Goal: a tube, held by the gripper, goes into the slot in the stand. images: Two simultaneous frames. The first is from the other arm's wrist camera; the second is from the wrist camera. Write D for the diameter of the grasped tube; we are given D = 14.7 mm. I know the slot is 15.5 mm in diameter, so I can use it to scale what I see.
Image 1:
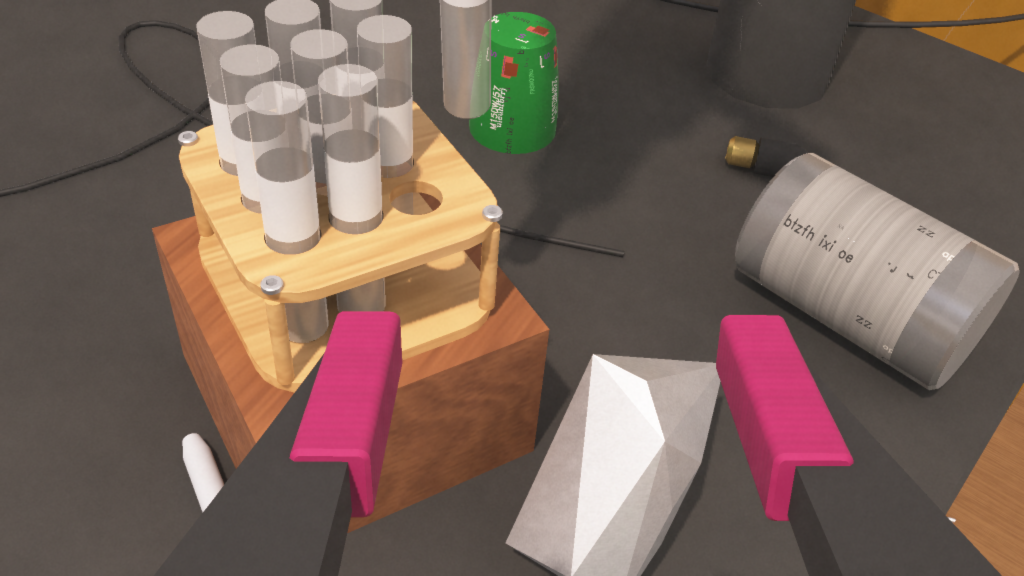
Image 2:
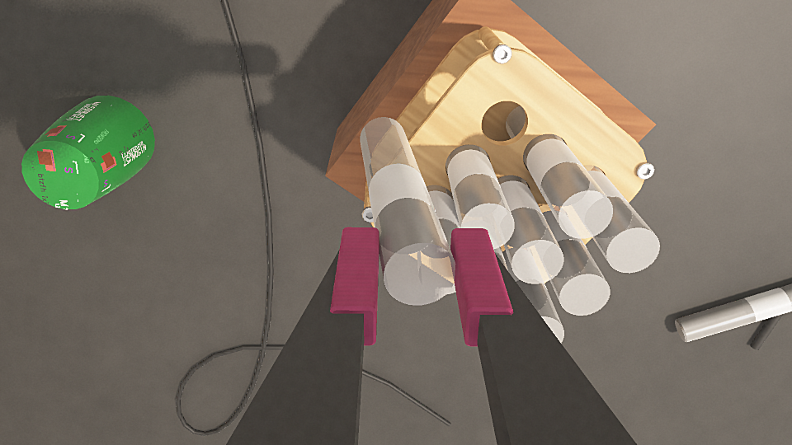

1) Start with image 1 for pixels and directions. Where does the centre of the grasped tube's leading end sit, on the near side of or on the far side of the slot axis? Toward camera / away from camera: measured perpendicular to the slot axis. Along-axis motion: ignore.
far side
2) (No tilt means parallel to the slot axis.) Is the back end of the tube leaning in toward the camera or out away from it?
toward
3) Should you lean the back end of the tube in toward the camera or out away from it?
away
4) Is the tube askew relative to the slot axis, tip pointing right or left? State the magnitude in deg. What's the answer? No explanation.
right, 3°
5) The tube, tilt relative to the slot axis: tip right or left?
right
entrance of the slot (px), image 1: (416, 197)
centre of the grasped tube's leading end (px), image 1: (467, 105)
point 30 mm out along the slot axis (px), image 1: (415, 110)
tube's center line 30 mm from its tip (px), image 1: (465, 23)
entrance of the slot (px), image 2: (504, 123)
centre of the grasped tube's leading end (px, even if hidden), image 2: (382, 138)
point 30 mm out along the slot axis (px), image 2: (523, 156)
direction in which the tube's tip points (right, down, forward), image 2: [-0.10, -0.45, 0.89]
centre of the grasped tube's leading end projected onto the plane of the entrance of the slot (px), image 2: (382, 131)
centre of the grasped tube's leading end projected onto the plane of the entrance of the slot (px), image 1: (466, 123)
